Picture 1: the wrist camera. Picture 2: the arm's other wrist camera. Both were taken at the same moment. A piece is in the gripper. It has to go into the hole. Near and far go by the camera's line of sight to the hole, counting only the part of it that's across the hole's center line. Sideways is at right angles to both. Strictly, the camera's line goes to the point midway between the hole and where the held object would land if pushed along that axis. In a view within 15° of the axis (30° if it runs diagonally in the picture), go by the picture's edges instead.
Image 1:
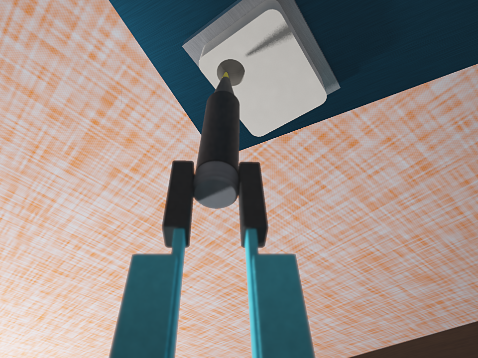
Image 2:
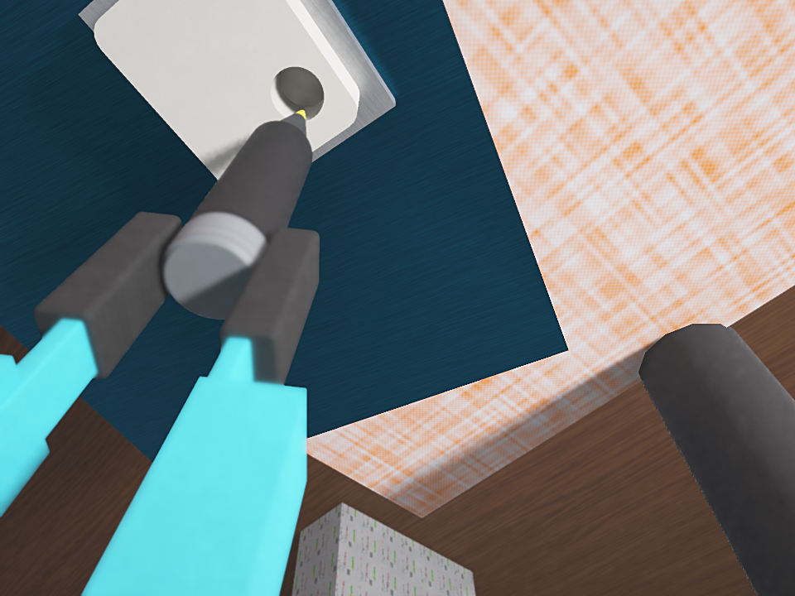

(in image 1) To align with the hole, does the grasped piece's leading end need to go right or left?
Right

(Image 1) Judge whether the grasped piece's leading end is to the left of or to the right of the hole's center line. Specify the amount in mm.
Left, 3.1 mm

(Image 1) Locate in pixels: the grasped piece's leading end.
(226, 73)

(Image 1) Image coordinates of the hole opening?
(230, 73)

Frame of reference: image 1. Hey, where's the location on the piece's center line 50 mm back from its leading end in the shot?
(222, 114)

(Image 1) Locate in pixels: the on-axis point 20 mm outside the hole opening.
(229, 87)

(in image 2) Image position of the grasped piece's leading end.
(302, 112)

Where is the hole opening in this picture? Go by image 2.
(297, 94)

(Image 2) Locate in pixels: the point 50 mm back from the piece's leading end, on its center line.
(274, 164)

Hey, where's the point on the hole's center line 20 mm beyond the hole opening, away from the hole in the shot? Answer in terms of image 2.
(289, 110)

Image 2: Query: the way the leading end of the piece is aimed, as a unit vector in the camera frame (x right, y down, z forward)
[0.01, -0.57, 0.82]

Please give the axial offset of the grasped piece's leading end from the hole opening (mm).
9.0 mm

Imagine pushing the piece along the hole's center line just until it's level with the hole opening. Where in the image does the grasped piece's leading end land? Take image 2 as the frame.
(305, 105)

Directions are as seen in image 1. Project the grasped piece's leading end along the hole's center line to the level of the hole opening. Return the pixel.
(227, 67)

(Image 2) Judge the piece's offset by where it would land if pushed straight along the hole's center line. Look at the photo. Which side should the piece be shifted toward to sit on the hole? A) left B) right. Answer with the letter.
A
